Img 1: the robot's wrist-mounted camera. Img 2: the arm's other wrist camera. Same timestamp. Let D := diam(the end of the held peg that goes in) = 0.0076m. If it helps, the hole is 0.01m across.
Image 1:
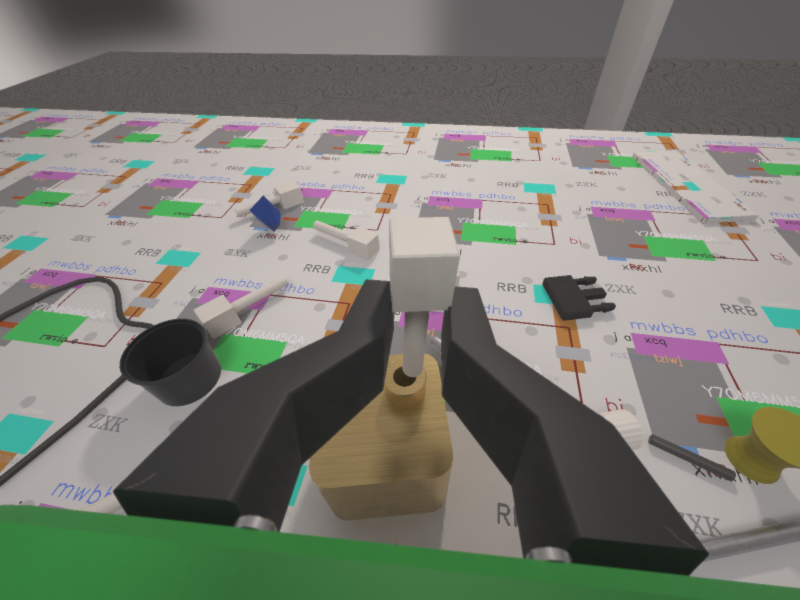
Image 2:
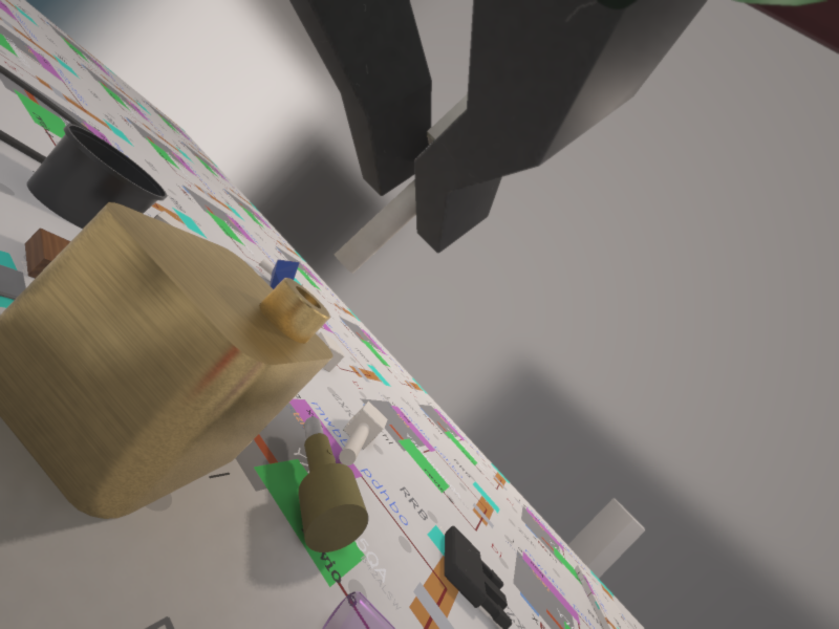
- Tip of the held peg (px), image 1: (412, 368)
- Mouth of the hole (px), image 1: (404, 376)
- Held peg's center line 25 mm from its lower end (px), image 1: (415, 326)
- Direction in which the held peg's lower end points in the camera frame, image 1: [-0.03, 0.69, 0.72]
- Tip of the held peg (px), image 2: (343, 264)
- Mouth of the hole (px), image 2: (308, 297)
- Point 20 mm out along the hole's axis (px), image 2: (353, 250)
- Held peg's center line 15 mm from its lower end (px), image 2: (381, 228)
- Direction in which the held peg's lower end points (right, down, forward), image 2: [-0.73, 0.68, 0.02]
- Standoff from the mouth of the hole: 15 mm
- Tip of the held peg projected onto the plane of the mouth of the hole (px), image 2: (307, 301)
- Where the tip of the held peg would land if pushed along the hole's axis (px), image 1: (413, 389)
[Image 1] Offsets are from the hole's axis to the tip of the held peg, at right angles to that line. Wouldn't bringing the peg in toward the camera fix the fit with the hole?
No
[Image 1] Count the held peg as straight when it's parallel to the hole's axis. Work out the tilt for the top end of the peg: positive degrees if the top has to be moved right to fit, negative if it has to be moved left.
-3°
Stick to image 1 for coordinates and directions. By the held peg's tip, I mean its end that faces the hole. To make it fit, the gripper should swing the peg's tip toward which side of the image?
Right
